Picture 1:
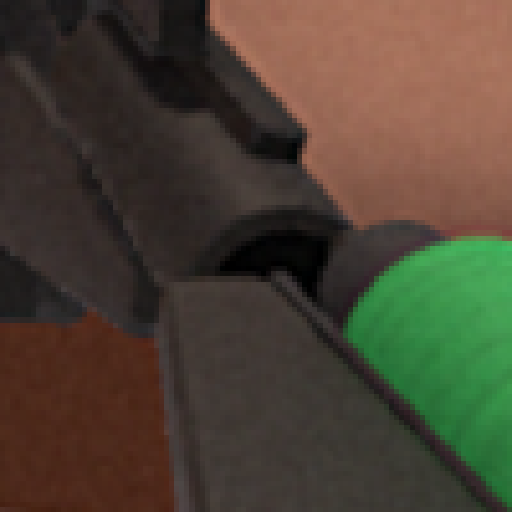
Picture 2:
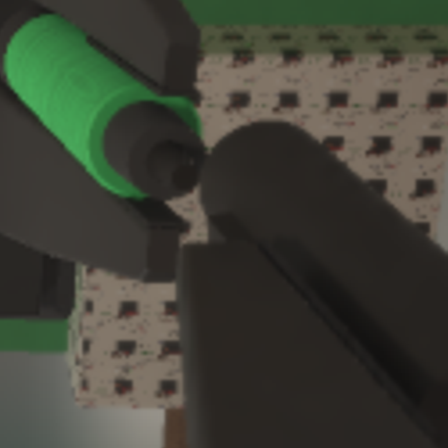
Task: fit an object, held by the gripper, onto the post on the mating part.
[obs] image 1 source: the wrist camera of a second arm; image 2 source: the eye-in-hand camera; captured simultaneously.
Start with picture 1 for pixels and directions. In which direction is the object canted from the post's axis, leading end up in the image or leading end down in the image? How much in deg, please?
0°
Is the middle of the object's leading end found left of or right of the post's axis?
left
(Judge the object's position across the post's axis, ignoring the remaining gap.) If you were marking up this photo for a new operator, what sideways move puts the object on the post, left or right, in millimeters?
Right, 1.5 mm
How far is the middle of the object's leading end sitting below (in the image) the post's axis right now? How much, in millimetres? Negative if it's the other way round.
+6.2
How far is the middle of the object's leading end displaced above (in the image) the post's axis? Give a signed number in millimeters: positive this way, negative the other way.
-6.2
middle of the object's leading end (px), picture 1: (284, 300)
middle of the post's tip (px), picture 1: (351, 250)
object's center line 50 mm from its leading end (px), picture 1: (143, 101)
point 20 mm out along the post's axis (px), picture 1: (255, 160)
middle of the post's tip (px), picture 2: (185, 177)
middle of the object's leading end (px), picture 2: (263, 181)
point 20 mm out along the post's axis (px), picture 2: (241, 226)
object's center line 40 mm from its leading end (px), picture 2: (412, 334)
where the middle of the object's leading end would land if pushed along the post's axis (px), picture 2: (242, 165)
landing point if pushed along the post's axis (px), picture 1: (318, 337)
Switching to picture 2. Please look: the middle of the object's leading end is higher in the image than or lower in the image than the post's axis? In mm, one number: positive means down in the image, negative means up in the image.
-1.3
